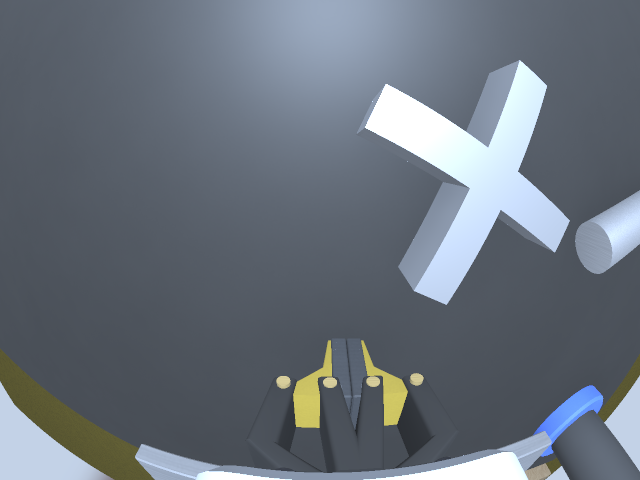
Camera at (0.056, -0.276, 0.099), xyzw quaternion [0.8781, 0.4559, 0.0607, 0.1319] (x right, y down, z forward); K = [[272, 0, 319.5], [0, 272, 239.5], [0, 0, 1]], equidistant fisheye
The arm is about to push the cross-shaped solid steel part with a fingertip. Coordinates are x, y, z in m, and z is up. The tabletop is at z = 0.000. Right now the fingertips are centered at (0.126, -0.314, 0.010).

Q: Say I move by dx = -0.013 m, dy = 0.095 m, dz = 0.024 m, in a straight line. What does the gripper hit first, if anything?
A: The cross-shaped solid steel part

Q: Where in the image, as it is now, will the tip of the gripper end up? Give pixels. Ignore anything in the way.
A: (560, 222)
